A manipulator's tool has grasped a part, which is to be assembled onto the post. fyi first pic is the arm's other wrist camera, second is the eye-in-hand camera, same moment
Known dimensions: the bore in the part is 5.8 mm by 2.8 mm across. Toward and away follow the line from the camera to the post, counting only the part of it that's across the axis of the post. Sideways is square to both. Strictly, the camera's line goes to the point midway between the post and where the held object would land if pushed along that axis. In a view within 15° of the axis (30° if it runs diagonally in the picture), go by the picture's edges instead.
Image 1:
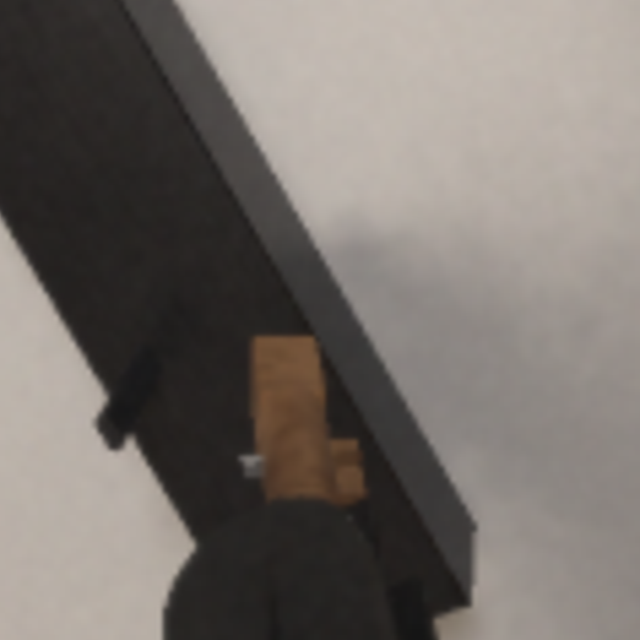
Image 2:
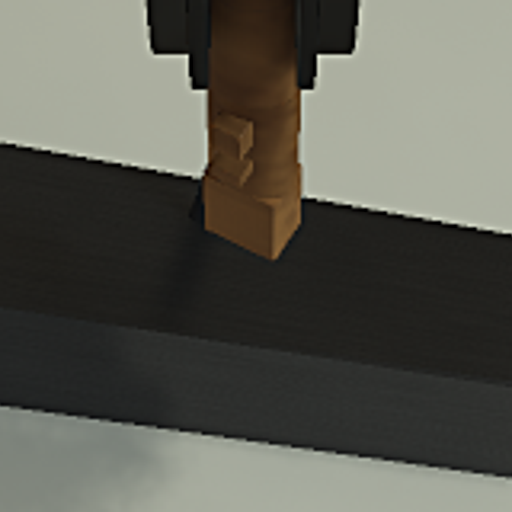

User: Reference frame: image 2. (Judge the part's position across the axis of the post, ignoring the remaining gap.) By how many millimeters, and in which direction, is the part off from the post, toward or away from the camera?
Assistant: 25.3 mm toward the camera
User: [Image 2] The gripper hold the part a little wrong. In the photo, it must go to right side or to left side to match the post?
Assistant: Left side
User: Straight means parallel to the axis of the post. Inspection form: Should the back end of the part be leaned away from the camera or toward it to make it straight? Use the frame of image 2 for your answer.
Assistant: The back end should be leaned 11° away from the camera.
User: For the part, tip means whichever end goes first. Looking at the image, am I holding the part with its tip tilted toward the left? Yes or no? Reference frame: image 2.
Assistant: No
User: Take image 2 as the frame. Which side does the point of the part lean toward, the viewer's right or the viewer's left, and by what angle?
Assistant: The viewer's right, 13°
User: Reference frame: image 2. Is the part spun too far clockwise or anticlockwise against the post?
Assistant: clockwise
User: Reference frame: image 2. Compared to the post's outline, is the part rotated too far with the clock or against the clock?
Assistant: with
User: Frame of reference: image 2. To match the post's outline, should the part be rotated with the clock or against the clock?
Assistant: against
